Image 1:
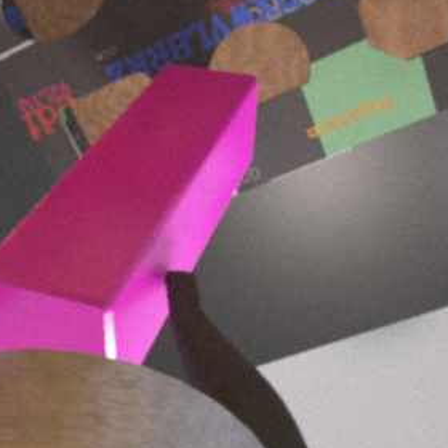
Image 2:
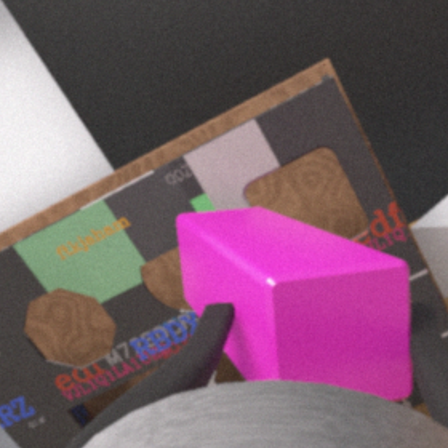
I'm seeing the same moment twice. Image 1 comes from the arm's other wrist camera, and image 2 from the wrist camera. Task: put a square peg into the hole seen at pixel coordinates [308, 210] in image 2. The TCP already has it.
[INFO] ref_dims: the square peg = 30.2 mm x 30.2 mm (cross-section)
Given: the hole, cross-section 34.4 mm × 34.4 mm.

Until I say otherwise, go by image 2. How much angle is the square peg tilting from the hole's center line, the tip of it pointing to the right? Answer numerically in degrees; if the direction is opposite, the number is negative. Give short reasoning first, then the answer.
Tip at (225, 254)
50 mm back along its center line: (263, 282)
If it were straight, that would be at (206, 316)
The difference has a component of 51.0 px to the right
At about 3.68 px/mm, that's 51.0 / 3.68 = 13.9 mm
Its tail end leans asin(13.9 / 50) = 16° that way, so its tip points to the left
So: -16
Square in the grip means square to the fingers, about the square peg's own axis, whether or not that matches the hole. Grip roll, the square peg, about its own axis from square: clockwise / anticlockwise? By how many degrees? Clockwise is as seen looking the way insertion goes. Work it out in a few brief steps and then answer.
Across its tip, its midline runs from (221, 213) to (228, 293)
Square in the fingers, that would run from (223, 213) to (227, 293)
So it's rolled about 3° anticlockwise
So: anticlockwise, 3°
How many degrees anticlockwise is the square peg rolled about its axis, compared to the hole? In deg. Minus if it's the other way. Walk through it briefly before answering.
Across its tip, its midline runs from (221, 213) to (228, 293)
Matched to the hole, that would run from (203, 219) to (245, 287)
So it's rolled about 26° clockwise
So: -26
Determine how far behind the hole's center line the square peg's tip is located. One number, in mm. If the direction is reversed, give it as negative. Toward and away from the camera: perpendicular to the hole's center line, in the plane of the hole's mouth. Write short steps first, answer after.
Image 2: tip at (225, 254), hole at (308, 210)
Image 1: tip at (209, 114), hole at (121, 136)
Let g be the gap along the axis, d the offset away from image 2's camera, and s the offset to the right in image 2
s ≈ -25.9 mm
In image 2 it looks 14.4 mm out along the axis: 0.28 g + 0.94 d + 0.18 s = 14.4
In image 1 it looks -13.7 mm out along the axis: 0.31 g - 0.95 d + 0.04 s = -13.7
Solving: g = 11.1 mm, d = 17.0 mm
So: +17.0
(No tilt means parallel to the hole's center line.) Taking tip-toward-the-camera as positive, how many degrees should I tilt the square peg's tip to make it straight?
13 degrees
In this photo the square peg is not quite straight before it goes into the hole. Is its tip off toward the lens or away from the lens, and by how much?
Away from the lens, 13°
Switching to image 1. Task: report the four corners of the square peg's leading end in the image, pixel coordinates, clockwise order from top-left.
(167, 66), (255, 77), (248, 159), (167, 146)
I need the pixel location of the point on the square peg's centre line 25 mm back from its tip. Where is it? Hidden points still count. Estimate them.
(183, 149)
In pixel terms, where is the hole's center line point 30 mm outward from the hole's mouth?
(113, 167)
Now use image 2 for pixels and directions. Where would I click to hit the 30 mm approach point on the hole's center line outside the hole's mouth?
(308, 237)
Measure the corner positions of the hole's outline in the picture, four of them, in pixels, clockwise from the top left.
(240, 189), (329, 143), (373, 230), (288, 271)
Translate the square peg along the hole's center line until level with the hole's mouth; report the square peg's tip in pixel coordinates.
(228, 243)
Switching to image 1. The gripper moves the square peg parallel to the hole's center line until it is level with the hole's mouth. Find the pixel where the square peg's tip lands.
(208, 104)
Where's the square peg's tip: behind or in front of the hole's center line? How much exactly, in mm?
in front, 13.1 mm
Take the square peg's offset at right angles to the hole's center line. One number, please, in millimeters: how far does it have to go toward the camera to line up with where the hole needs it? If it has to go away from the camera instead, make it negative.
-13.1 mm
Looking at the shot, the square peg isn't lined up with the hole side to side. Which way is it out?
Right
